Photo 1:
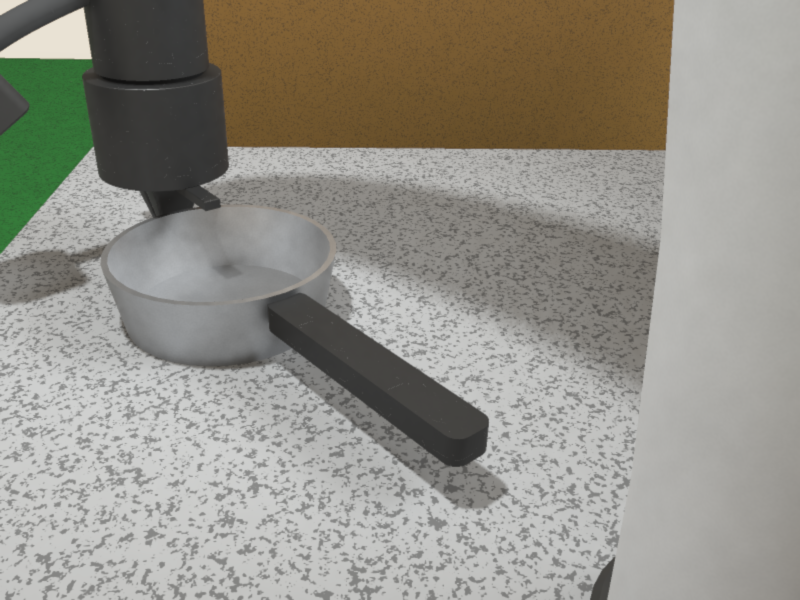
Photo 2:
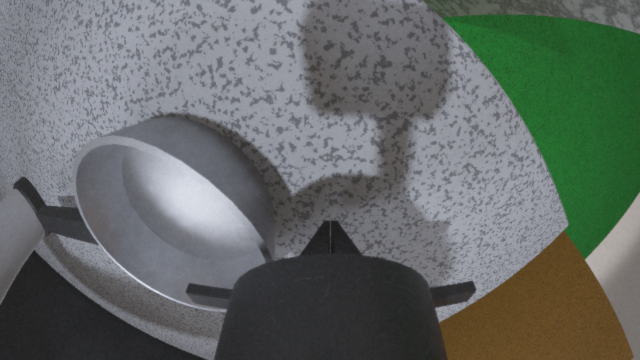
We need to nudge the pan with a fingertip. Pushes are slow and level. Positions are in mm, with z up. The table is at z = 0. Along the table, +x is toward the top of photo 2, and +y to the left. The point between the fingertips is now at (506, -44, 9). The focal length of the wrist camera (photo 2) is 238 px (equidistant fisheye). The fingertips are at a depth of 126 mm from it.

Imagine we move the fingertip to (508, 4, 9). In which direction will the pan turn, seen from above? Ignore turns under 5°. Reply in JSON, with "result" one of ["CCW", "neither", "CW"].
{"result": "neither"}

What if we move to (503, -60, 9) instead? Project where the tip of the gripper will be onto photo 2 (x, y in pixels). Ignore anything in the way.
(359, 229)
